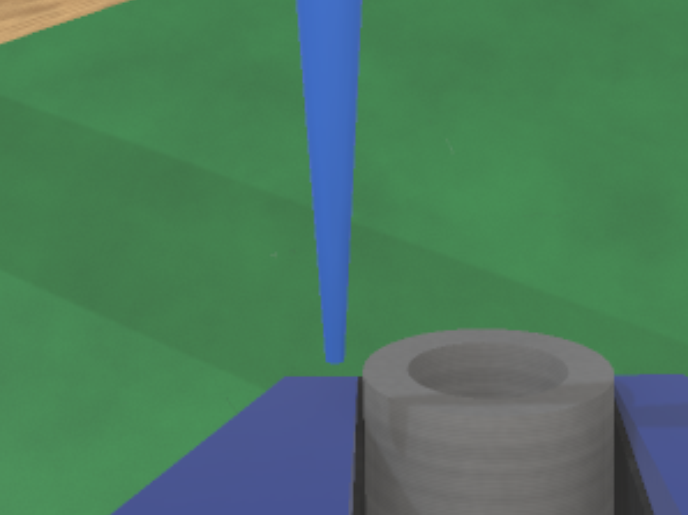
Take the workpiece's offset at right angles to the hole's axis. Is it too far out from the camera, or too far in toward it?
Too far in toward the camera, 7 mm.
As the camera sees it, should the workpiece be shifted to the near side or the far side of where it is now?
the far side
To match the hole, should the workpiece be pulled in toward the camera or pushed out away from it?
Pushed out
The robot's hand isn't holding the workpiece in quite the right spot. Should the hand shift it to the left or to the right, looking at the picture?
It should shift it to the right.
